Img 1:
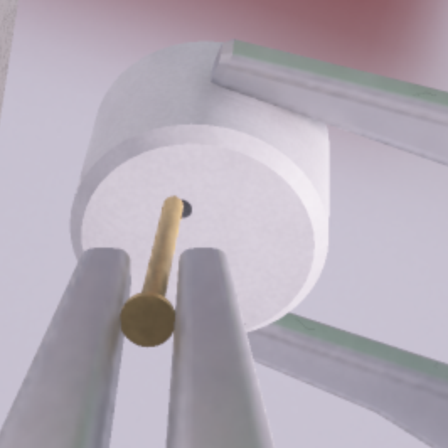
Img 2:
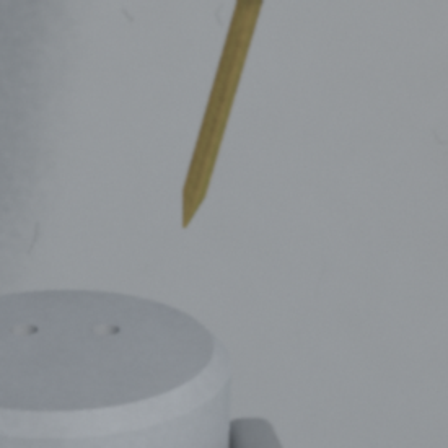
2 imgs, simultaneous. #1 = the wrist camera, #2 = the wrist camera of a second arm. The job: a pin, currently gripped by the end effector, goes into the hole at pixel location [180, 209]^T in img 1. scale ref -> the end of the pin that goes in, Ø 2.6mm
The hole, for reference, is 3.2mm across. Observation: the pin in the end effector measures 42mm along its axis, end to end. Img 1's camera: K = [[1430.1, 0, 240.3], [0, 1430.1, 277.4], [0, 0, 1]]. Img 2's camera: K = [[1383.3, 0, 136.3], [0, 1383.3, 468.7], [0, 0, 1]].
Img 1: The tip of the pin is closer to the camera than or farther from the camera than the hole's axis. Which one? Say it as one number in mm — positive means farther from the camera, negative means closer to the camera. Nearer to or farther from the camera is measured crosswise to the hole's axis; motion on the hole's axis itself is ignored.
-9.0

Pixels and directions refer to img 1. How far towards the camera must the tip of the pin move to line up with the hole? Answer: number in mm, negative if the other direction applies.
-9.0

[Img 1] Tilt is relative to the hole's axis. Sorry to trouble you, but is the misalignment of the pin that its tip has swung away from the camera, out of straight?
Yes

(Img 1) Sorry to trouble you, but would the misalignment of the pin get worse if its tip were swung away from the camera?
Yes
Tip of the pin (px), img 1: [175, 196]
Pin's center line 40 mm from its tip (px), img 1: [149, 312]
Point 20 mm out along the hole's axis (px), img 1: [167, 294]
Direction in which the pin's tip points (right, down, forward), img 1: [0.02, -0.35, 0.93]
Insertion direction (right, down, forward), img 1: [0.05, -0.59, 0.80]
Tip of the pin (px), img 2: [184, 227]
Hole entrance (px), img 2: [105, 329]
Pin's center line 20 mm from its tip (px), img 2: [237, 42]
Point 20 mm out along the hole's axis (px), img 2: [103, 150]
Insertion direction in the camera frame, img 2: [0.00, 0.88, 0.47]
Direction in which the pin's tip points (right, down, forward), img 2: [-0.26, 0.88, 0.39]
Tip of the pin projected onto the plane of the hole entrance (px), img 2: [182, 320]
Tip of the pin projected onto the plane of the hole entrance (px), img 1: [182, 153]

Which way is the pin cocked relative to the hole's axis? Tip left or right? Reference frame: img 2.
Left

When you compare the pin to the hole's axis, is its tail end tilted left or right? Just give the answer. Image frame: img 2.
Right
